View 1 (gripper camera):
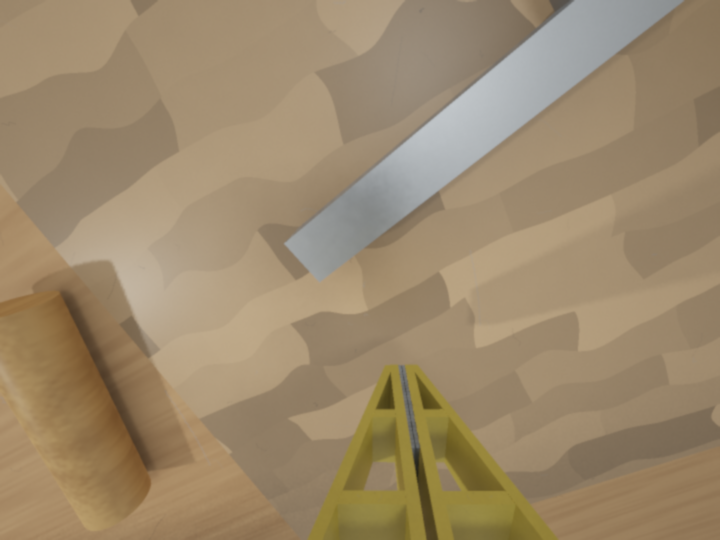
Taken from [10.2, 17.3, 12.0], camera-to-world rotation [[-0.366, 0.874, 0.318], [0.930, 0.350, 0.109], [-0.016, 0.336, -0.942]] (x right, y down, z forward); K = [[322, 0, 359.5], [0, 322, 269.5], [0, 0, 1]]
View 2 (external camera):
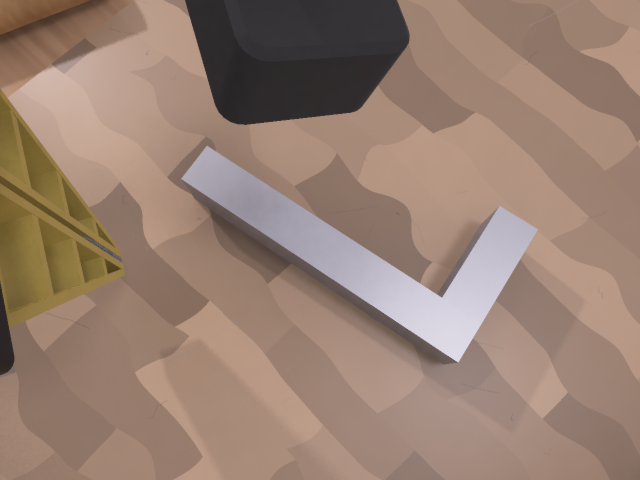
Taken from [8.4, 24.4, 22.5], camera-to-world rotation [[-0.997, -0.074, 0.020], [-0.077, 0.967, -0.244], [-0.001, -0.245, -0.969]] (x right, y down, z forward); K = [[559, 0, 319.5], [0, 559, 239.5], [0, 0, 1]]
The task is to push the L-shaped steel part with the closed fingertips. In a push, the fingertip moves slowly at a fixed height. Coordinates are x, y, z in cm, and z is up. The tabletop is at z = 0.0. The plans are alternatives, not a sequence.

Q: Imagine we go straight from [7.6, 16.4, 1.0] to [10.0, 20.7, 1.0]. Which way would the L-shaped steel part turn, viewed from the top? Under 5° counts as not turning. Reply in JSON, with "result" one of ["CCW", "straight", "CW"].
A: {"result": "CCW"}

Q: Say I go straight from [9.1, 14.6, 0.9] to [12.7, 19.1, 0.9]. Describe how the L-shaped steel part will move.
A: It slides, and turns counterclockwise by about 25° (seen from above).

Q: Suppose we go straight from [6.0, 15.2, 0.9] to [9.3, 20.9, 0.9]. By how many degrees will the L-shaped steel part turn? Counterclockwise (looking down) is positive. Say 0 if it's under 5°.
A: 25
